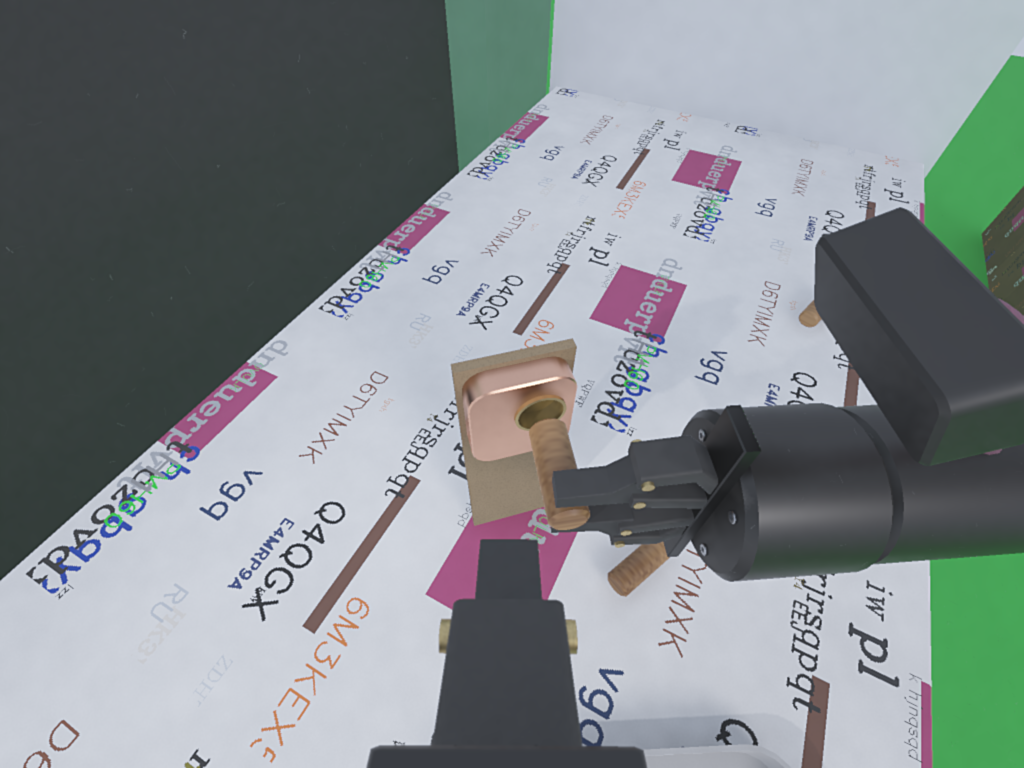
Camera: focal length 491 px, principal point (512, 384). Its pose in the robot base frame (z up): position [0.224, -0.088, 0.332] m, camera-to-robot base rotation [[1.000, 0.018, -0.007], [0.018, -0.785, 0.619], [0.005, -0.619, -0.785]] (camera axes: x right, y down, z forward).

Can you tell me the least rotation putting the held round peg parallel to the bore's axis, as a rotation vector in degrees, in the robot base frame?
[0, 0, 7]
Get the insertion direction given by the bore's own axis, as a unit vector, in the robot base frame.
[-0.29, 0.96, 0.00]
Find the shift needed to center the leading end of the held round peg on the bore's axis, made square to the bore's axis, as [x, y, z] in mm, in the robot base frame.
[-0.4, -0.1, 0.0]
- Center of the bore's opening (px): (541, 415)
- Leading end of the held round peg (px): (546, 427)
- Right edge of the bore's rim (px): (563, 406)
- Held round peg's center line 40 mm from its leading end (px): (566, 508)
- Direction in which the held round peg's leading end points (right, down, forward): [-0.16, -0.78, 0.61]
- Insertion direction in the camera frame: [-0.28, -0.76, 0.59]
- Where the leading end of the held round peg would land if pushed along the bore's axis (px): (541, 414)
